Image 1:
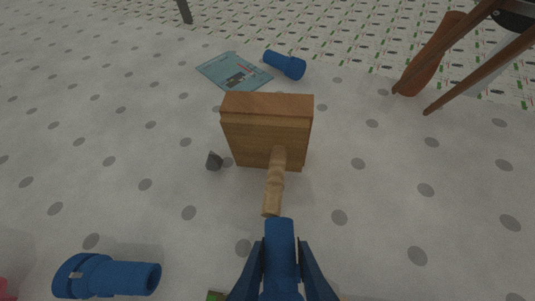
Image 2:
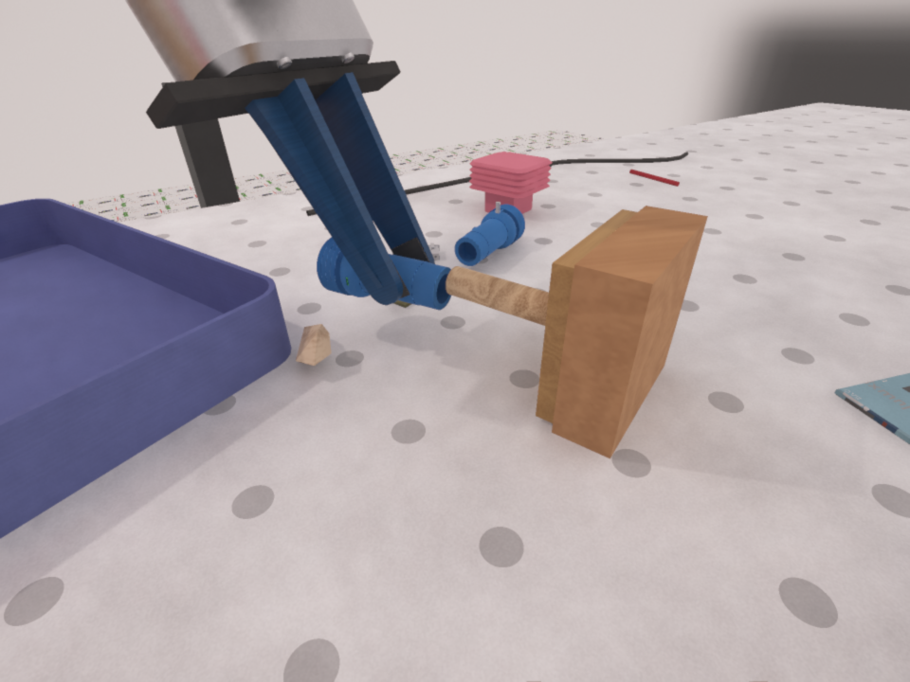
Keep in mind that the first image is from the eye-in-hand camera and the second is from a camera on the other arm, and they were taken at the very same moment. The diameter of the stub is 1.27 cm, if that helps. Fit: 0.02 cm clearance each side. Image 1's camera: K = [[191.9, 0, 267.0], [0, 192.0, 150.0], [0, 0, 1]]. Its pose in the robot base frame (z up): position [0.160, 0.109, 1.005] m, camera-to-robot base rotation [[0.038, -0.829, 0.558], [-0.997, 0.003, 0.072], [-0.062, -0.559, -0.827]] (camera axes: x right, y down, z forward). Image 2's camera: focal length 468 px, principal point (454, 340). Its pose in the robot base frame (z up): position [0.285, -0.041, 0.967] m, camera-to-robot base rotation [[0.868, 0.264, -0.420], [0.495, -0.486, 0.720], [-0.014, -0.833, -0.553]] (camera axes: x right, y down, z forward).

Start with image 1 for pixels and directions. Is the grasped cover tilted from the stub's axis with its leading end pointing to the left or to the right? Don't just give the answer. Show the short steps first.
Leading end at (278, 220)
30 mm back along its center line: (280, 275)
If it were straight, that would be at (272, 275)
The difference has a component of 7.4 px to the right
At about 1.79 px/mm, that's 7.4 / 1.79 = 4.1 mm
Its tail end leans asin(4.1 / 30) = 8° that way, so its leading end points to the left
=> left
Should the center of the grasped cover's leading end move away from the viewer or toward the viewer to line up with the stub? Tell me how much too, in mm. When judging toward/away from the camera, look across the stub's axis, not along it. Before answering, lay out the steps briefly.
Image 1: leading end at (278, 220), stub at (270, 216)
Image 2: leading end at (444, 288), stub at (454, 280)
Let g be the gap along the axis, d the offset away from image 1's camera, and s the offset to the right in image 1
s ≈ 5.8 mm
In image 1 it looks 1.7 mm out along the axis: 0.97 g + 0.25 d - 0.01 s = 1.7
In image 2 it looks 4.7 mm across the axis (down is positive): 0.82 d + 0.57 s = 4.7
Solving: g = 1.4 mm, d = 1.7 mm
=> 1.7 mm toward
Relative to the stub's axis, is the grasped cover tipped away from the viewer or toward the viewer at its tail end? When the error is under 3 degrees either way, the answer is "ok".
ok
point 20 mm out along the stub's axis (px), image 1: (265, 250)
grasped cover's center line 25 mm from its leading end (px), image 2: (395, 277)
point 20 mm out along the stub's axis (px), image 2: (418, 269)
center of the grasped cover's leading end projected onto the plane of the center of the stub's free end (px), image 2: (446, 289)
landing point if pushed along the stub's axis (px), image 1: (279, 218)
